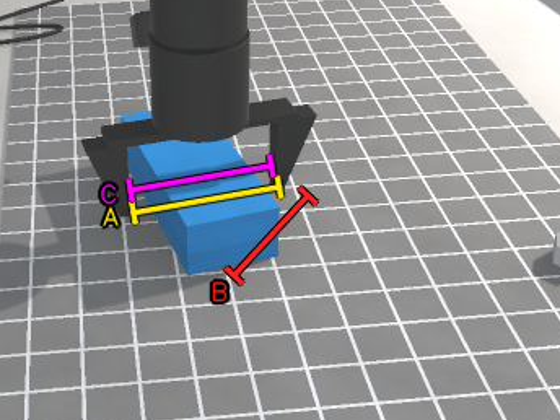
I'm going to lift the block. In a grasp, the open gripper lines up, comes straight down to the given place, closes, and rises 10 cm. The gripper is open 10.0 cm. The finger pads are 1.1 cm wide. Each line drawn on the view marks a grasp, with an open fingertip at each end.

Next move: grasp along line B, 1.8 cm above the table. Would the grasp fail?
Yes.
